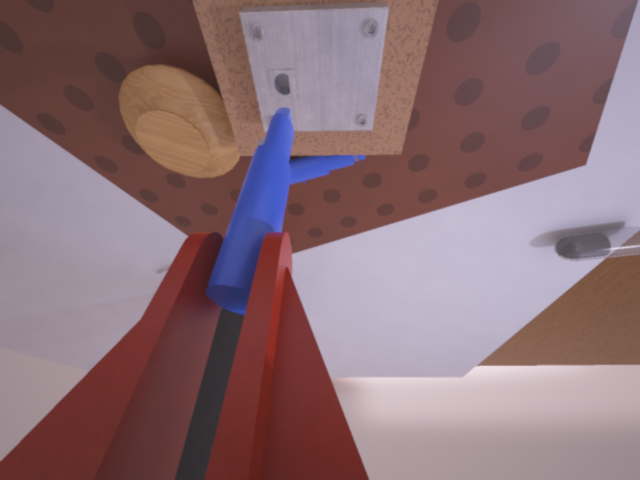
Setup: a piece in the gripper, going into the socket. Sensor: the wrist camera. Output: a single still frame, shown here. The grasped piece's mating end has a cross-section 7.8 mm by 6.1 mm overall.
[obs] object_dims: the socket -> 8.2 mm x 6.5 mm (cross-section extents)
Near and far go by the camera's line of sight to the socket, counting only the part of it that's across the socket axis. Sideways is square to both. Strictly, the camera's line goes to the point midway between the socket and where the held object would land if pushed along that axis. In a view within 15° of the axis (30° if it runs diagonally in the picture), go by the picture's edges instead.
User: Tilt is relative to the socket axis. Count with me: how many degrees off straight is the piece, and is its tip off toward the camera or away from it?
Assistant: 7 degrees, toward the camera.
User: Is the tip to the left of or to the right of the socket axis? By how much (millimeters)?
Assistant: Right, 4.0 mm
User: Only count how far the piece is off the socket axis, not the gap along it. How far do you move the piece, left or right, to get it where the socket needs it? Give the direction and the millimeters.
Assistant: 4.0 mm left
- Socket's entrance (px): (283, 84)
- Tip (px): (285, 116)
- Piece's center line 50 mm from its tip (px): (257, 228)
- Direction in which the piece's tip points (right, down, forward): [0.07, -0.84, 0.54]
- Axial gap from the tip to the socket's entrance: 24.7 mm
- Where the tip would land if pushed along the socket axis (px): (292, 89)
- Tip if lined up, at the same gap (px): (275, 111)
